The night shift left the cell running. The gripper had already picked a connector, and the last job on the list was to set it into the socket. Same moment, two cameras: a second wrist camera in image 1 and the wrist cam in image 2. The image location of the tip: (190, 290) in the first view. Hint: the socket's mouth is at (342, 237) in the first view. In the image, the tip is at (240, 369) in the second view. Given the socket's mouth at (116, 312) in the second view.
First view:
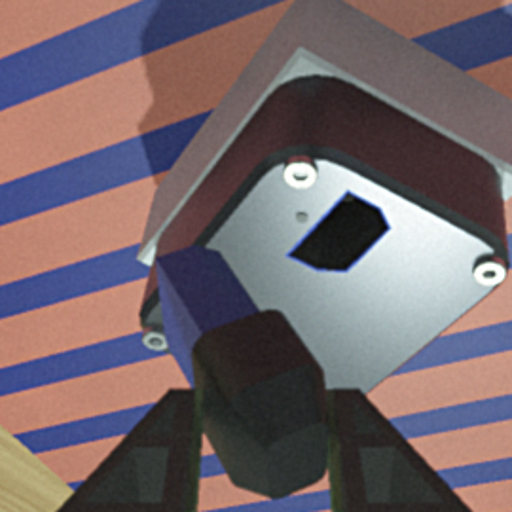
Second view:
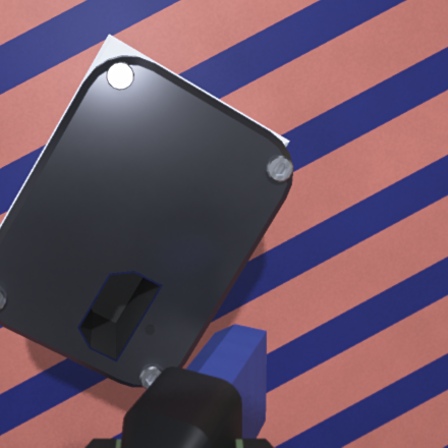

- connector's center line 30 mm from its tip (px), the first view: (280, 433)
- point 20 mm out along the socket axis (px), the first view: (335, 331)
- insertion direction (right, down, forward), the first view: [0.11, -0.70, 0.71]
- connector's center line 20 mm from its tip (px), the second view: (194, 438)
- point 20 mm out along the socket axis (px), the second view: (117, 360)
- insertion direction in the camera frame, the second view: [-0.11, -0.16, 0.98]
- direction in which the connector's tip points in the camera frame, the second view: [0.44, -0.22, 0.87]
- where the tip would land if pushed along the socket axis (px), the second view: (223, 326)
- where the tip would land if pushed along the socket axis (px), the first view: (207, 209)
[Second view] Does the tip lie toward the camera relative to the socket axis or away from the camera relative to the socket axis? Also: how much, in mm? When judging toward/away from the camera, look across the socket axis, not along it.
away, 8.3 mm
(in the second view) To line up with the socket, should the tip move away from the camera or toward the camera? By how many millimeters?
toward, 8.3 mm
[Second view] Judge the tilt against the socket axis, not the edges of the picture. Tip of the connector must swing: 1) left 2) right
1
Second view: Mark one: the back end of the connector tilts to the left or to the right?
left
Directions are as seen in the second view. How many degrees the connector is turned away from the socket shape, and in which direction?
31.1° counterclockwise
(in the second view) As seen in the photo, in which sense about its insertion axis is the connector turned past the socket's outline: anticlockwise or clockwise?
anticlockwise
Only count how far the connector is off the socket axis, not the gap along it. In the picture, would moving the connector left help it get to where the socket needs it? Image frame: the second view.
Yes
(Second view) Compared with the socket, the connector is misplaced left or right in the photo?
Right
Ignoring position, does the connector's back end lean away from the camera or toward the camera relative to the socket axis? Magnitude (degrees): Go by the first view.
toward, 8.7 degrees
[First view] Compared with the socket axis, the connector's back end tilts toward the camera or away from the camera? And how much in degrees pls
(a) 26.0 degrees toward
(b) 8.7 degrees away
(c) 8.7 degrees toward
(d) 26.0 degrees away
c
